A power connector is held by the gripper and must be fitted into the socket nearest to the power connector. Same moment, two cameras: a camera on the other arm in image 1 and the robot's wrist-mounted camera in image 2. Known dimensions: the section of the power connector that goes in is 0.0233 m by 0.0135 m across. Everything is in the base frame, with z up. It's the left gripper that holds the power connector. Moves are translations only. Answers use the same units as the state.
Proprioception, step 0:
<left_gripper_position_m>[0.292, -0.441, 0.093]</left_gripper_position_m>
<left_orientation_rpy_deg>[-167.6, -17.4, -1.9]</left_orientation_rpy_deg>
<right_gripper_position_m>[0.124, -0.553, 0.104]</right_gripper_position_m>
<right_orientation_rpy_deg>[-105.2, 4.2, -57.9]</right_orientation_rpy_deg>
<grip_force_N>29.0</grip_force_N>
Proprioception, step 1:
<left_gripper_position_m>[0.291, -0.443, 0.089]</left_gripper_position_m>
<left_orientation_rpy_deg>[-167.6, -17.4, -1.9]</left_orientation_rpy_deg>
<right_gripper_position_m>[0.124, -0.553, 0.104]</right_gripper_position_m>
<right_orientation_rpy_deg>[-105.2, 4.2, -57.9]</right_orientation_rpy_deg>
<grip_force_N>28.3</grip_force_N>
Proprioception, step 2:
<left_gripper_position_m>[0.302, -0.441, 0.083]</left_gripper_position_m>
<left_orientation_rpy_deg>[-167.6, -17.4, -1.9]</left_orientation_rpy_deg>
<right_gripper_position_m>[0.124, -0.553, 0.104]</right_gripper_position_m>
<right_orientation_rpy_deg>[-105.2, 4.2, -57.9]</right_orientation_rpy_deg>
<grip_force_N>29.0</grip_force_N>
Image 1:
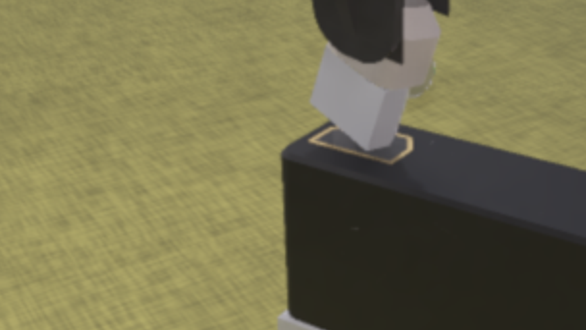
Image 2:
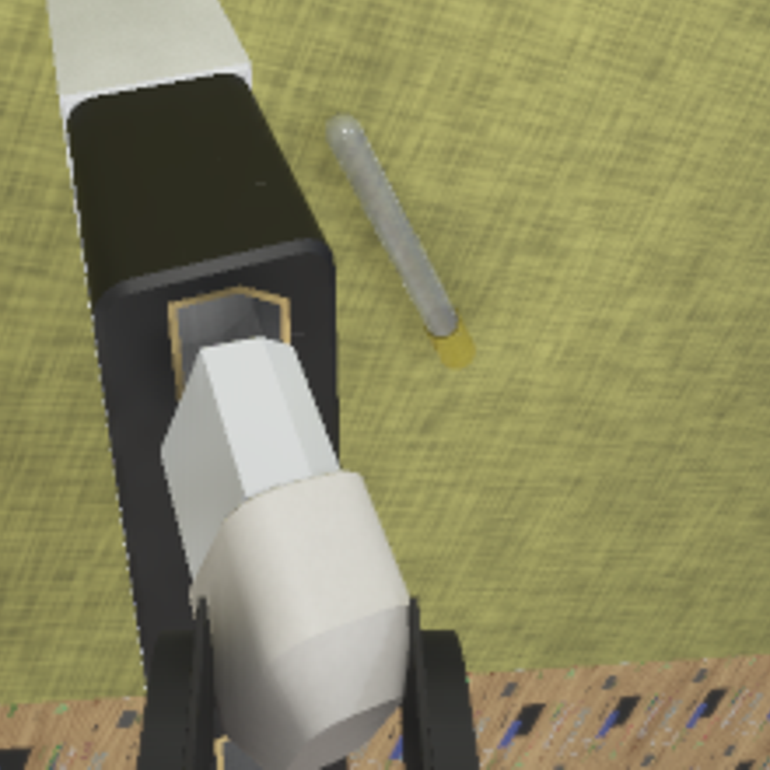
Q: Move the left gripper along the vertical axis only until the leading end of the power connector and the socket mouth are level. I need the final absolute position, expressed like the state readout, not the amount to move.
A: [0.302, -0.441, 0.077]
